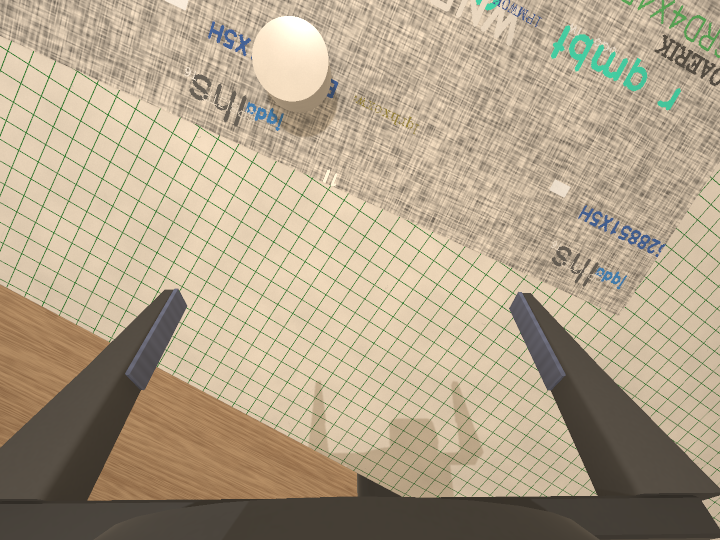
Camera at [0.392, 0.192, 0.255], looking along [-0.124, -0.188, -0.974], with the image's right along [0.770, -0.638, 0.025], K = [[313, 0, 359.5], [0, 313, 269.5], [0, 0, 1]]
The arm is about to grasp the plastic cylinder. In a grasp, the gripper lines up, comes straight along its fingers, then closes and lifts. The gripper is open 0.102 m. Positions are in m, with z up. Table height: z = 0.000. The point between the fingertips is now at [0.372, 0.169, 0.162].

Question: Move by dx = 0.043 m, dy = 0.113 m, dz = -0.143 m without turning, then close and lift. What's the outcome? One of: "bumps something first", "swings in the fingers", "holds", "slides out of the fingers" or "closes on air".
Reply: holds

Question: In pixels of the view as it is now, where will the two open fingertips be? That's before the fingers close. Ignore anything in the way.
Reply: [215, 67] and [368, 71]

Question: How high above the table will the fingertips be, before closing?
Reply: 0.019 m

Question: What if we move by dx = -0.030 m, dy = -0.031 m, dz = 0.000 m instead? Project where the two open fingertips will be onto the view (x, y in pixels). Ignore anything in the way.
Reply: [190, 418] and [490, 418]

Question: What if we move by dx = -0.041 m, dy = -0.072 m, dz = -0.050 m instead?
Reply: [281, 417] and [476, 417]

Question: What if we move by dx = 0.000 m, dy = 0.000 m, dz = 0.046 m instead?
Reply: [32, 385] and [649, 386]

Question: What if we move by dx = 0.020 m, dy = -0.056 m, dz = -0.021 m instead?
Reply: [351, 353] and [603, 354]

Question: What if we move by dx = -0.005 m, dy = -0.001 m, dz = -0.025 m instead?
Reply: [209, 287] and [471, 289]

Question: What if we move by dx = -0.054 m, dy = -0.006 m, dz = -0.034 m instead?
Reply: [149, 359] and [382, 360]

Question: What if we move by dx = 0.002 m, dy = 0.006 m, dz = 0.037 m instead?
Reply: [63, 330] and [603, 333]
